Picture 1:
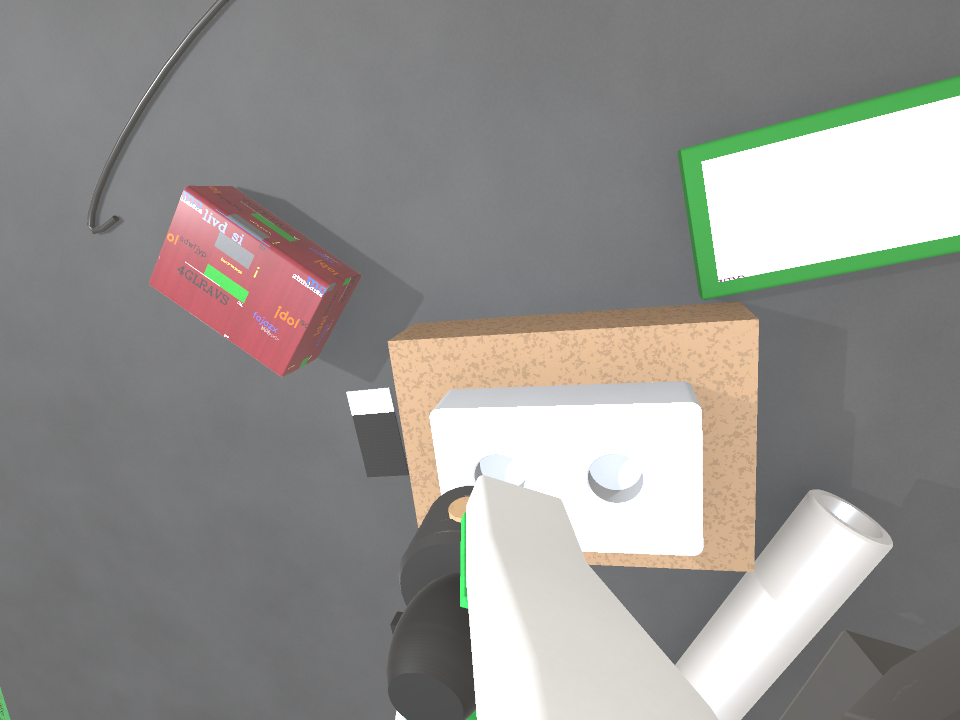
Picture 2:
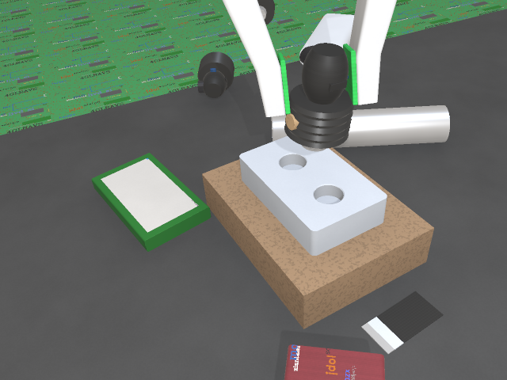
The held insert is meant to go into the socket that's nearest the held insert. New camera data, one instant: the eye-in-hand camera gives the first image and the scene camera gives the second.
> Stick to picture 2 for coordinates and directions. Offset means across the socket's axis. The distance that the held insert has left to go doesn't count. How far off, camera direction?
1.4 mm too far from the camera.
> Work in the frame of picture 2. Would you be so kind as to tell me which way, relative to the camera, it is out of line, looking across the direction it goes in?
Away from the camera
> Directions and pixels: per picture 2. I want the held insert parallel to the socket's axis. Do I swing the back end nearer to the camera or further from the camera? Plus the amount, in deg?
1 degree nearer
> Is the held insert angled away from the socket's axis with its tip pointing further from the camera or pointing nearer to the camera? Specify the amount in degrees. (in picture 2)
1 degree nearer
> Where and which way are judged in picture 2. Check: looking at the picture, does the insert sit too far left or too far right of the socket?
Too far left
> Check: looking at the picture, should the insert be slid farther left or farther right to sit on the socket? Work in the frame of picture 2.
Farther right
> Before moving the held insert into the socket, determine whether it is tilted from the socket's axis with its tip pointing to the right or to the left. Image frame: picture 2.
left
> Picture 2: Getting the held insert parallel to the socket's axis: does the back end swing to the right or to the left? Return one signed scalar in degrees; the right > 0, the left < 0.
-6
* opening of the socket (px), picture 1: [499, 478]
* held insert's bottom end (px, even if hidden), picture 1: [495, 519]
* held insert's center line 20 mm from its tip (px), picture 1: [472, 579]
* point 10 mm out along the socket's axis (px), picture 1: [492, 496]
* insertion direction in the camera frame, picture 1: [0.23, -0.29, 0.93]
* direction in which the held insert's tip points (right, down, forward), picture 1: [0.27, -0.38, 0.89]
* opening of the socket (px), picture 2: [328, 193]
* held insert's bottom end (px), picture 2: [314, 143]
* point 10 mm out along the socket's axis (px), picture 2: [329, 178]
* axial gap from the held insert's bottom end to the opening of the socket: 30.5 mm
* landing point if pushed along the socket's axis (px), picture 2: [313, 191]
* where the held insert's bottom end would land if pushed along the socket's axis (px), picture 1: [516, 462]
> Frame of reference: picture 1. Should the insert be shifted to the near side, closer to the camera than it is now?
No
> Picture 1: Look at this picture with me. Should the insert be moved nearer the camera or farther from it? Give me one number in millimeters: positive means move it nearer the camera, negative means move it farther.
-7.3 mm
